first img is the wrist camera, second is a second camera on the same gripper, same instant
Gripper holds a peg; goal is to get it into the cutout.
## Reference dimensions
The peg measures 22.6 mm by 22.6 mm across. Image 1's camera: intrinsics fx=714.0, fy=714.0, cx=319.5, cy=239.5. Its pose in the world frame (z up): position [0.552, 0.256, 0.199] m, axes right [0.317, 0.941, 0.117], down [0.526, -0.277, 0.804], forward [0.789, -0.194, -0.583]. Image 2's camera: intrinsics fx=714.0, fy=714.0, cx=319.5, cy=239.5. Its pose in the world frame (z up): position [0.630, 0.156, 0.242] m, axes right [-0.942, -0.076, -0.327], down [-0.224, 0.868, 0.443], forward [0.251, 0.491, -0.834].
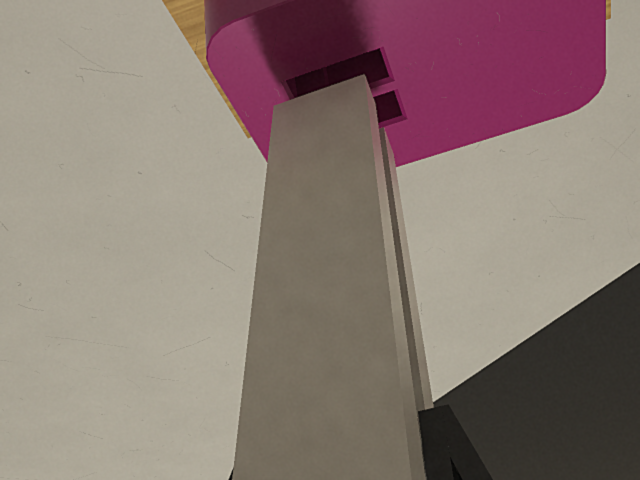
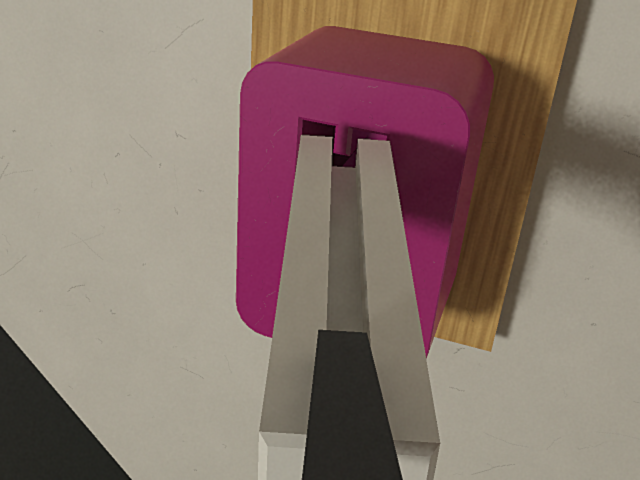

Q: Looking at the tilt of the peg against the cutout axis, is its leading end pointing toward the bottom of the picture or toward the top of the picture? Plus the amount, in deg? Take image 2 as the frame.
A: 0°
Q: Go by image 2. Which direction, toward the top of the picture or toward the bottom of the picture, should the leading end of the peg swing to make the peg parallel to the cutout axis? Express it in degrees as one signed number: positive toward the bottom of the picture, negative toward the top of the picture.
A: 0
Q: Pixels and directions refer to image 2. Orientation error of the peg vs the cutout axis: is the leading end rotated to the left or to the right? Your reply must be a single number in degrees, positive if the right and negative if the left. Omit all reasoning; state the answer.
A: -18
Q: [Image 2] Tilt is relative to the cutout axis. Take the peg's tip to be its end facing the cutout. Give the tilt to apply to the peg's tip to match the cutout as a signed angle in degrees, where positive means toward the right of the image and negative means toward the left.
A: +18°
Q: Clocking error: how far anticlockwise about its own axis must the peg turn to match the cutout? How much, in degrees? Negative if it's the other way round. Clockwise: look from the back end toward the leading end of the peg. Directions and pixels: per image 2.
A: -1
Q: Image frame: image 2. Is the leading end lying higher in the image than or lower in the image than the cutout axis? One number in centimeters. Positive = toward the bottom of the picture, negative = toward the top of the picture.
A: -0.32
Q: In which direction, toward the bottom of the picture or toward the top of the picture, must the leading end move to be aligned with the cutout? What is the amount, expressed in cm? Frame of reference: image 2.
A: 0.32 cm down
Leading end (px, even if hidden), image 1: (334, 128)
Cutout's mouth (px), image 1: (346, 101)
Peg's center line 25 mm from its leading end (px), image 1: (336, 184)
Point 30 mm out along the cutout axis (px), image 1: (364, 190)
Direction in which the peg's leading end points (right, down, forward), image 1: [0.00, -0.61, 0.79]
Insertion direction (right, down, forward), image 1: [-0.12, -0.80, 0.58]
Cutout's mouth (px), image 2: (339, 169)
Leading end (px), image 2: (341, 176)
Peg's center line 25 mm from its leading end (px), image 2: (342, 219)
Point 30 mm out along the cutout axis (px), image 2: (302, 213)
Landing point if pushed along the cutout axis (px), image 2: (354, 160)
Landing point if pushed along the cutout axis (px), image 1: (328, 94)
